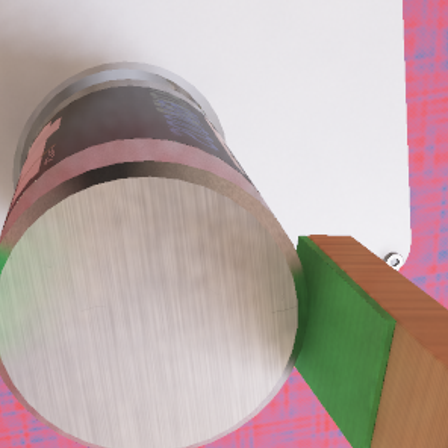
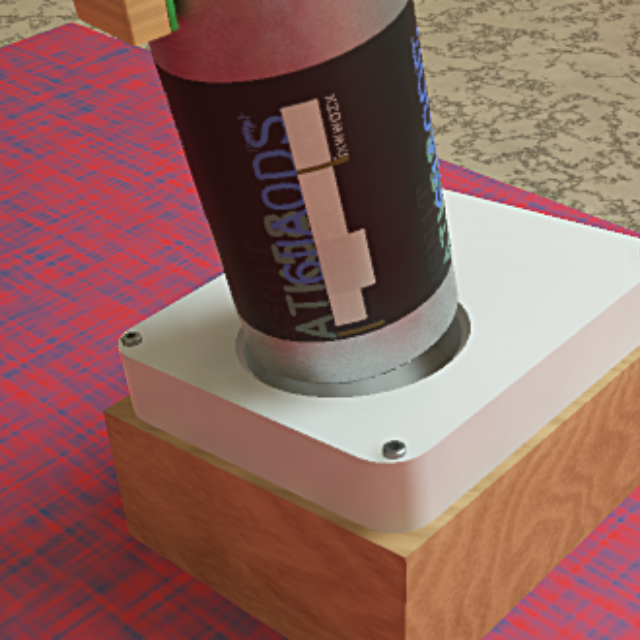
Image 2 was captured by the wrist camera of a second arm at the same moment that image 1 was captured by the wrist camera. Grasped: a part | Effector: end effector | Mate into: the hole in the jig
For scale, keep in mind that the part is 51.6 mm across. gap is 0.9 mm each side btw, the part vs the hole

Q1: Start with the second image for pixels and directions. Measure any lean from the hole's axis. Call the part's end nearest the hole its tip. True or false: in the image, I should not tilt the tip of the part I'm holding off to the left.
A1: False
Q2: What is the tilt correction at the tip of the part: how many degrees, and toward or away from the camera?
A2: 7.0° toward the camera
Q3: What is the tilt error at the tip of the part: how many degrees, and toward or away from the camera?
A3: 7.0° away from the camera
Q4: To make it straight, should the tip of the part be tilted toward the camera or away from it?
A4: The tip should be tilted 7.0° toward the camera.
